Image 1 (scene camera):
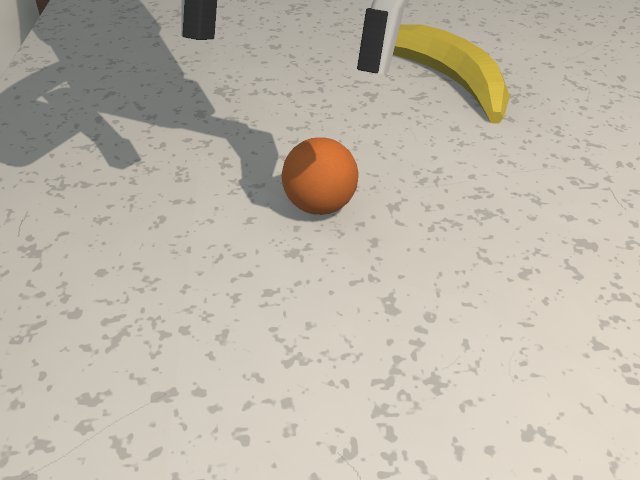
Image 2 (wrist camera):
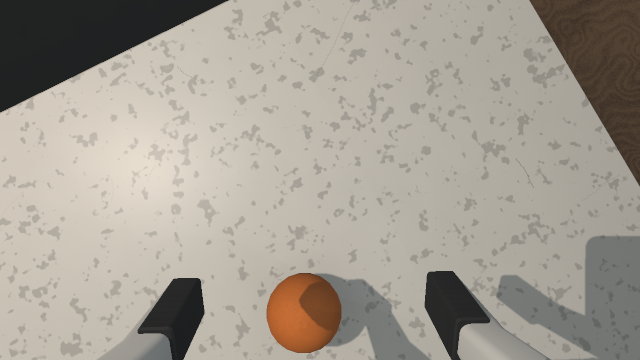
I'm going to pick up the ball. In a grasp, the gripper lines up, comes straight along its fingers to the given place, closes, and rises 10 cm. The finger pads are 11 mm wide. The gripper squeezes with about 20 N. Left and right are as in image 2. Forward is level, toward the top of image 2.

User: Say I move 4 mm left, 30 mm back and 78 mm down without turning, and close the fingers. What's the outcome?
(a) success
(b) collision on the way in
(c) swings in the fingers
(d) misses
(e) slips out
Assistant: a

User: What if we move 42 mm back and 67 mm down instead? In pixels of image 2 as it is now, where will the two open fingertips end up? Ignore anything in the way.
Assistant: [242, 347] and [384, 342]

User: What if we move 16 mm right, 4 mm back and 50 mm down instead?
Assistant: [271, 275] and [424, 271]
